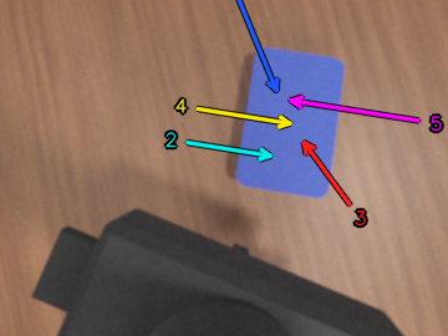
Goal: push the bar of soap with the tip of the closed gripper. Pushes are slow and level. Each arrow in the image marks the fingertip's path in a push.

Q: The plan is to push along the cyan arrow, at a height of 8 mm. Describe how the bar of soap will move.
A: It slides, and turns counterclockwise by about 20° (seen from above).

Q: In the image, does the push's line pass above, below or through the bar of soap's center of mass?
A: Below it

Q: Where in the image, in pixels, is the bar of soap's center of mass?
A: [289, 122]

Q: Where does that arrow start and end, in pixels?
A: From [187, 142] to [270, 155]
